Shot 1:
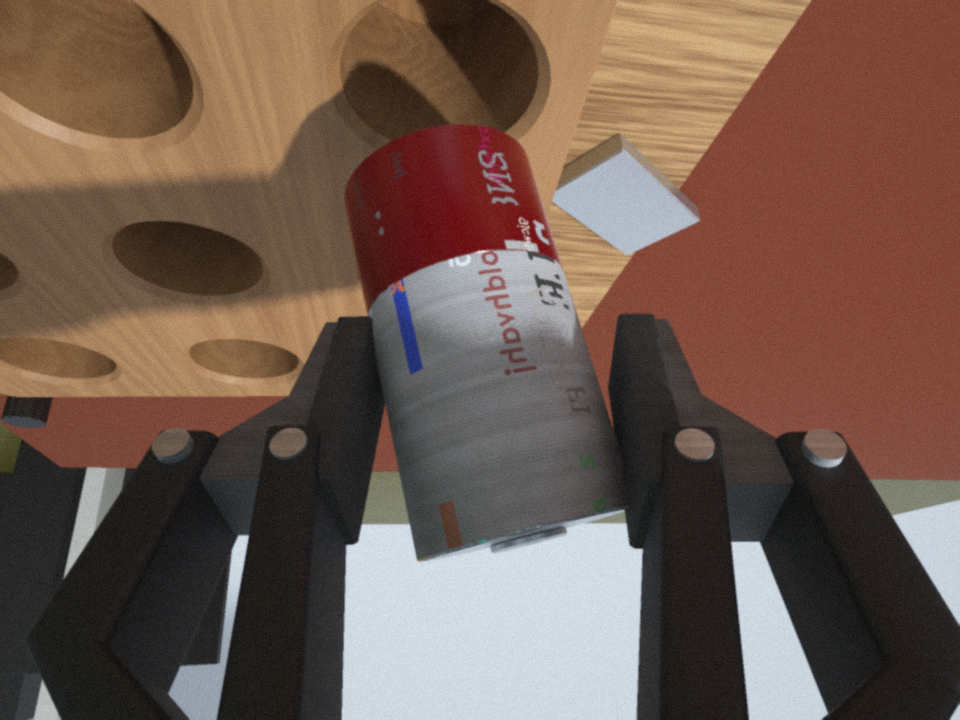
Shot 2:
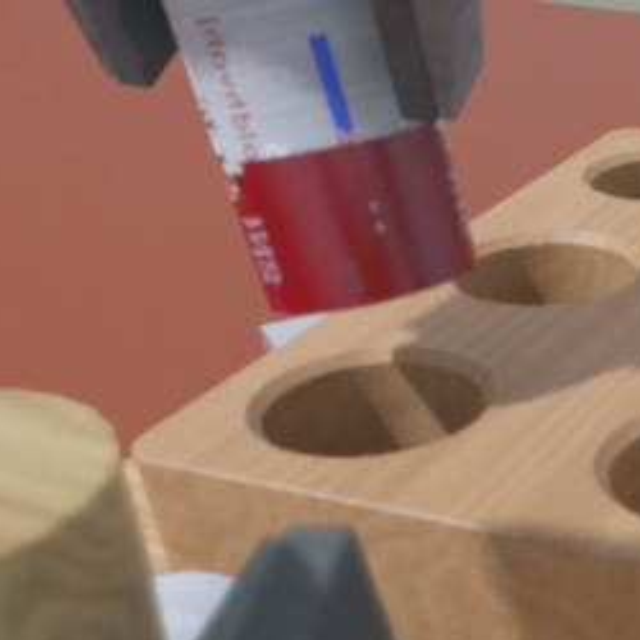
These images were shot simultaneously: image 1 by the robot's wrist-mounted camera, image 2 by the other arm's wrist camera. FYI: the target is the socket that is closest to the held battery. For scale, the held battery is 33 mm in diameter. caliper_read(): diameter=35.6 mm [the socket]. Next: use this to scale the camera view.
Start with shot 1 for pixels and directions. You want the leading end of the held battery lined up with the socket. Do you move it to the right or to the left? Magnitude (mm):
right, 0.9 mm
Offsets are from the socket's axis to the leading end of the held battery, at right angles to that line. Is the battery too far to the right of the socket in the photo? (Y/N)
N
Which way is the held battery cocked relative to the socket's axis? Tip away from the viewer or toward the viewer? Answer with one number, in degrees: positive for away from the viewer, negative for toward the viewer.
-5
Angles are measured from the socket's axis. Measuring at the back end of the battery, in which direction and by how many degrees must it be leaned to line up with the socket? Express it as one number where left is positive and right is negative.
+11°
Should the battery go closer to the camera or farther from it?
Closer
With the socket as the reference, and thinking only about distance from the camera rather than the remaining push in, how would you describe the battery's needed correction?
Closer to the camera
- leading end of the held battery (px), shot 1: (438, 187)
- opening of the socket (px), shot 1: (440, 90)
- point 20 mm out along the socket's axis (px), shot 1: (442, 178)
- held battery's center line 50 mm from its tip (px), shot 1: (508, 462)
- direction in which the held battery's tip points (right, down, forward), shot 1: [-0.24, -0.92, 0.30]
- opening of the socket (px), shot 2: (372, 398)
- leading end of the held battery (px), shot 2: (376, 284)
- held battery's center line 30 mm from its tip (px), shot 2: (314, 83)
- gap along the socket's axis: 17.3 mm
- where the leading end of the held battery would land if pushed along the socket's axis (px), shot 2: (394, 384)
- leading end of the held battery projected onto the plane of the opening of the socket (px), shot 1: (436, 113)
